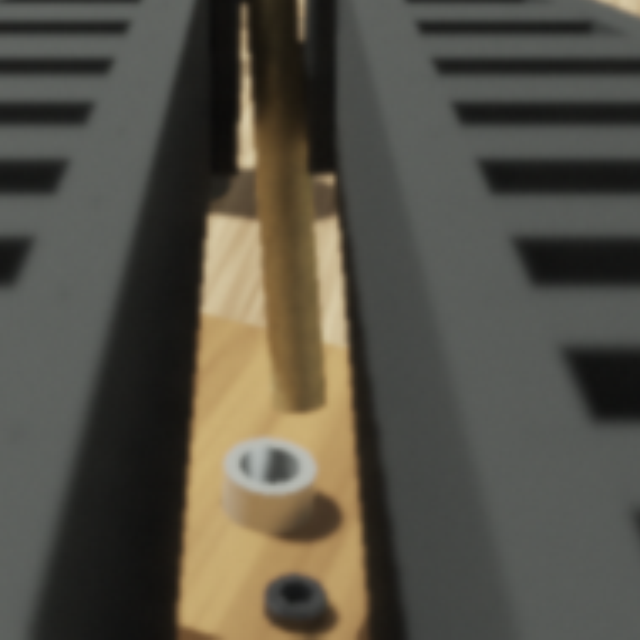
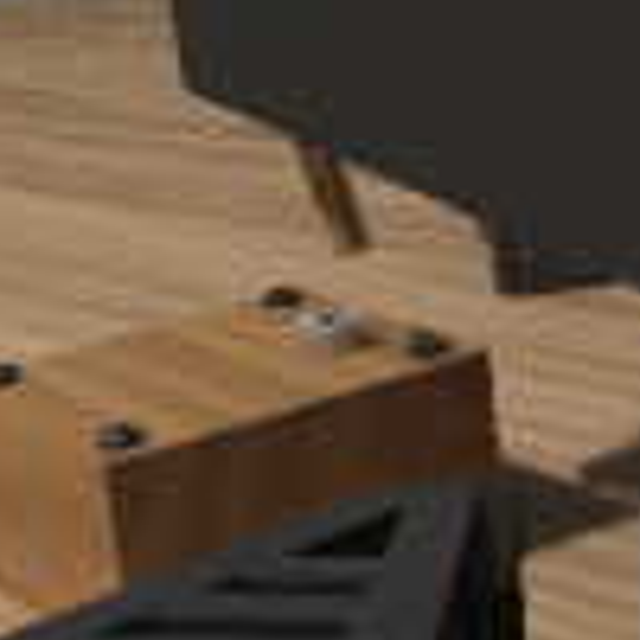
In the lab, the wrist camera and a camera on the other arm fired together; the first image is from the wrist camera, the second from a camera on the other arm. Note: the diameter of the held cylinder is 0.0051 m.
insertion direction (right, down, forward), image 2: [0.09, 0.96, 0.28]
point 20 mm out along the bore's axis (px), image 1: (284, 263)
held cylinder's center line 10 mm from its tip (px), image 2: (328, 179)
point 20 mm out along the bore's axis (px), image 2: (308, 168)
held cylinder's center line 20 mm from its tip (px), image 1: (283, 180)

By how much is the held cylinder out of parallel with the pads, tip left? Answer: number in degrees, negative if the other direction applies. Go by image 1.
-4.0
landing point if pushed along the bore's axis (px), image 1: (292, 492)
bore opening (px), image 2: (327, 318)
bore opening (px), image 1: (270, 465)
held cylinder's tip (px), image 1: (299, 402)
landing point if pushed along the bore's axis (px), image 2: (360, 316)

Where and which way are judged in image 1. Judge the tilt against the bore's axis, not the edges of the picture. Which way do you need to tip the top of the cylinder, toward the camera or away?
toward

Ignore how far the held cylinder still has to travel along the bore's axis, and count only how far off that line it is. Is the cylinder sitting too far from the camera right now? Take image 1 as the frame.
No
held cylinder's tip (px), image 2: (352, 251)

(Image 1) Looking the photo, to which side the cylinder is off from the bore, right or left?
Right

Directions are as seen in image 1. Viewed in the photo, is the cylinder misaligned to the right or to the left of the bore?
Right

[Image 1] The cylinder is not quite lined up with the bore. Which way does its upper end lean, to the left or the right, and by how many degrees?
To the left, 8.1°

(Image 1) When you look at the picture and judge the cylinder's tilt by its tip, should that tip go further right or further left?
The tip should go further left.

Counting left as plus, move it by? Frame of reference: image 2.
4 mm

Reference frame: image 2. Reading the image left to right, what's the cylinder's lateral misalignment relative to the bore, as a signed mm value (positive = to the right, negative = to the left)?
+4 mm
